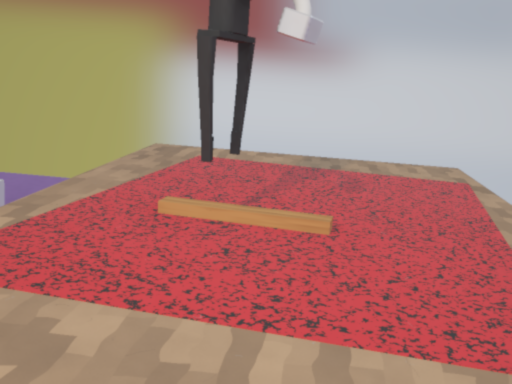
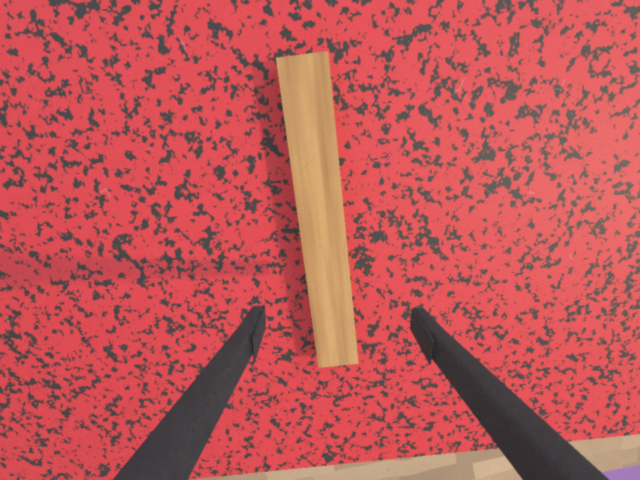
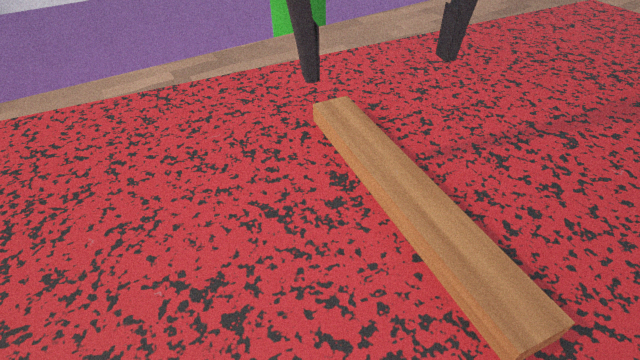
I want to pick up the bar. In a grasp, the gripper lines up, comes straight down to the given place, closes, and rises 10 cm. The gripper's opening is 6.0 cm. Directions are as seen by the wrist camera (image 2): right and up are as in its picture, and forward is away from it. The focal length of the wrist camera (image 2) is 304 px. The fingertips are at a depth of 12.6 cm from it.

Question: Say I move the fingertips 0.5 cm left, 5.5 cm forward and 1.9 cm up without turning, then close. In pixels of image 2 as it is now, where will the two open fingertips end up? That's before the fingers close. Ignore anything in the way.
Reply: [274, 261] and [375, 263]

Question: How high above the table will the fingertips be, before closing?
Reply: 0.4 cm

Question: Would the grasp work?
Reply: Yes
